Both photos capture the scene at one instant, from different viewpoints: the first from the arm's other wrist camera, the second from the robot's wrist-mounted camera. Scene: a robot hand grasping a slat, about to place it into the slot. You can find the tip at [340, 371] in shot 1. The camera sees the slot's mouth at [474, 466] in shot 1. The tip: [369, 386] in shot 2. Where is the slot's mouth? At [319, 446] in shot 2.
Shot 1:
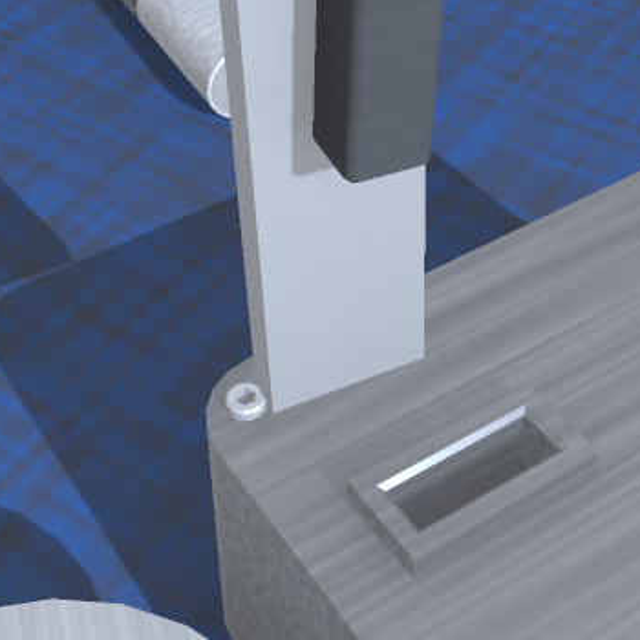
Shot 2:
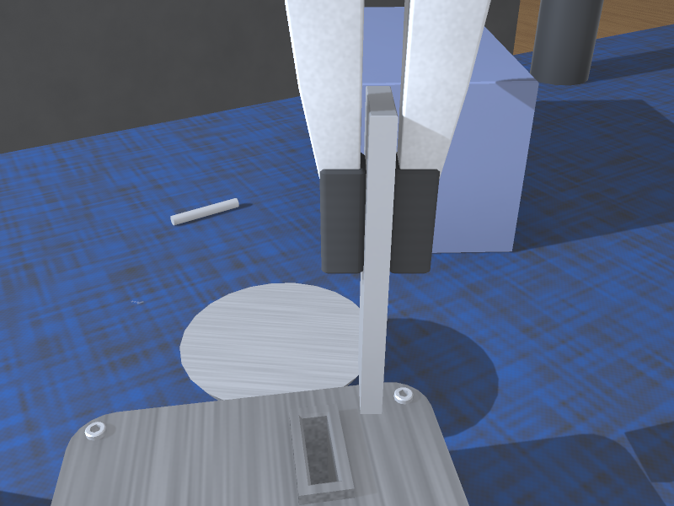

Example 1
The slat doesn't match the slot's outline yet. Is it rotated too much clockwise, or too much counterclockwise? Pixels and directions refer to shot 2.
It's rotated too much clockwise.

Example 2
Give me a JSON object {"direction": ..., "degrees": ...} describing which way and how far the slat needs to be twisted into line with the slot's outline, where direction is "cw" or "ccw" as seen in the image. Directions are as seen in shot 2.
{"direction": "ccw", "degrees": 9}

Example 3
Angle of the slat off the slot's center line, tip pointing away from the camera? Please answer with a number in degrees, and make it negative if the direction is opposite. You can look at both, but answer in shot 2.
-1

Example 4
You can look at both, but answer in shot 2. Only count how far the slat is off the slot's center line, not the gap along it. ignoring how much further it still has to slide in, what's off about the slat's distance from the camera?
it's too far

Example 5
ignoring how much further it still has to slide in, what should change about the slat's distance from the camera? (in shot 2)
make it closer

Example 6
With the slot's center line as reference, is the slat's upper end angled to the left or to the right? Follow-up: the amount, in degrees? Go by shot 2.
1° right
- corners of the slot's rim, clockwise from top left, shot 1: [385, 487], [524, 410], [560, 446], [419, 526]
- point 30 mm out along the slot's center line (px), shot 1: [492, 230]
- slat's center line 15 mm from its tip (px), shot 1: [335, 255]
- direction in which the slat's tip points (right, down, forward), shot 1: [0.06, 0.81, 0.58]
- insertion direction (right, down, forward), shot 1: [0.04, 0.81, 0.58]
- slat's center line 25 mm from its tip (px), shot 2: [373, 286]
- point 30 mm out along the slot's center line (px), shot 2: [315, 328]
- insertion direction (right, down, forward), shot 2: [0.01, 0.85, 0.53]
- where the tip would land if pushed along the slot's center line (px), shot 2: [368, 412]
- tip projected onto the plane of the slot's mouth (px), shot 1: [340, 421]

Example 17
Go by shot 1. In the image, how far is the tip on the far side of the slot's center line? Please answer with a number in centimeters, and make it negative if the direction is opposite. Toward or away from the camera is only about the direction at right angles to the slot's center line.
0.45

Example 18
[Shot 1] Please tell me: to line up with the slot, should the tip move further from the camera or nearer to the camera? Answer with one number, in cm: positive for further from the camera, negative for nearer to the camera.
-0.45
